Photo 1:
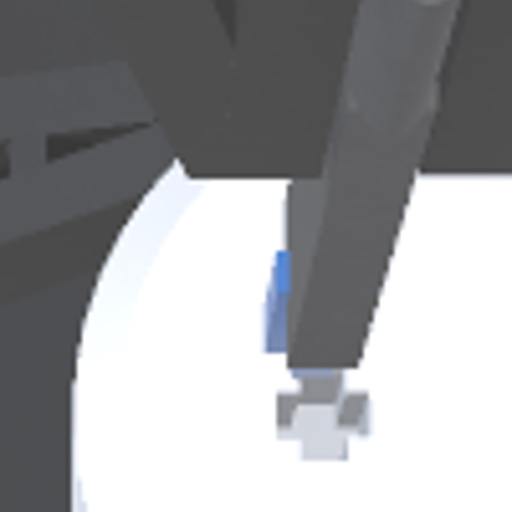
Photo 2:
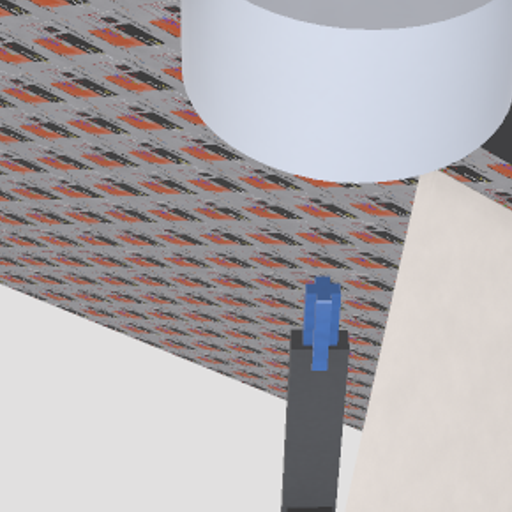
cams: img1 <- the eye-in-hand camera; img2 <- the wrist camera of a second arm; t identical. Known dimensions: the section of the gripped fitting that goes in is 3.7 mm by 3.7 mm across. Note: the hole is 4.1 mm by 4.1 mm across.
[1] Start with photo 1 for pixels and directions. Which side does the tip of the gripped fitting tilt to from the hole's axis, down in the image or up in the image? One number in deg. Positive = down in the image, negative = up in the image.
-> 0

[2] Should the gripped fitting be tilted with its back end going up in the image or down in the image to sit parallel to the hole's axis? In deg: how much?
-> 0 degrees

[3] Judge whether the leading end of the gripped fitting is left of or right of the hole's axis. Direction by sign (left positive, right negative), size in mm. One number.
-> 2

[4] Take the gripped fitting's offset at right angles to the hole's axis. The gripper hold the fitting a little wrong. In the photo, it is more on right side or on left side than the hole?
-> Left side

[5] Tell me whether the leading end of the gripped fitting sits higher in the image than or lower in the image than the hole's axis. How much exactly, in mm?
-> lower, 1 mm

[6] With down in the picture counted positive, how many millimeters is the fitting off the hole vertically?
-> 1 mm

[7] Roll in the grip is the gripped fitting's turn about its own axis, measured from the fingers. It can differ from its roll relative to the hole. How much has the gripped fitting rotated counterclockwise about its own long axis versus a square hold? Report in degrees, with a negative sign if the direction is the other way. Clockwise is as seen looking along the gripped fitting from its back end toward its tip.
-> 0

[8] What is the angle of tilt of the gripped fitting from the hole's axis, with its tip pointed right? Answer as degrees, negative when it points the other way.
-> 0
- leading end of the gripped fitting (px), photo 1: (309, 333)
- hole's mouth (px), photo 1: (323, 414)
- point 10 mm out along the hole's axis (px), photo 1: (336, 367)
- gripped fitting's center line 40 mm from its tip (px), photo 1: (375, 66)
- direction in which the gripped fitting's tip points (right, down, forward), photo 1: [0.02, 0.22, 0.98]
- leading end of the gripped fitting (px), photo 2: (323, 288)
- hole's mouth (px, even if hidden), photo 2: (345, 119)
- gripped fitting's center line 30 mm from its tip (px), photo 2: (311, 464)
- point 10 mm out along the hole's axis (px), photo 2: (339, 192)
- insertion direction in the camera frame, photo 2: [0.02, -0.78, -0.62]
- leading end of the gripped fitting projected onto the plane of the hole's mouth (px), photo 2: (334, 132)
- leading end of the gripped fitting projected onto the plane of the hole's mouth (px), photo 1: (282, 441)

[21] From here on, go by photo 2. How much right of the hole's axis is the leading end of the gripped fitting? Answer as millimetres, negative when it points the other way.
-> -1

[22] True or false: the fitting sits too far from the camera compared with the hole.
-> False

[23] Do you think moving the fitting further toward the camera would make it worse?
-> Yes
